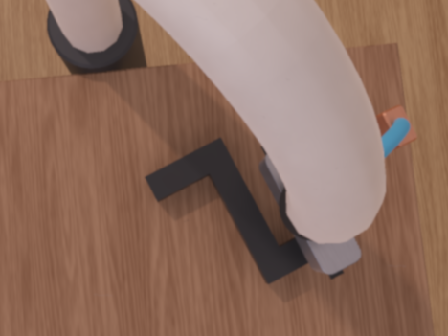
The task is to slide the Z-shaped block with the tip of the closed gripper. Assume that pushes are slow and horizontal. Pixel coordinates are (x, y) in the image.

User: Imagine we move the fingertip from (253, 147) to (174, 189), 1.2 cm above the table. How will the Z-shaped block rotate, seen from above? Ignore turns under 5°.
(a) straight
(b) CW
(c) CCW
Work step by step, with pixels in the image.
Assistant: In the image, it goes mostly left.
The center of mass is at (243, 210).
The push's line passes above the center of mass.
Pushing left, above the center of mass, turns it counterclockwise.
Answer: c
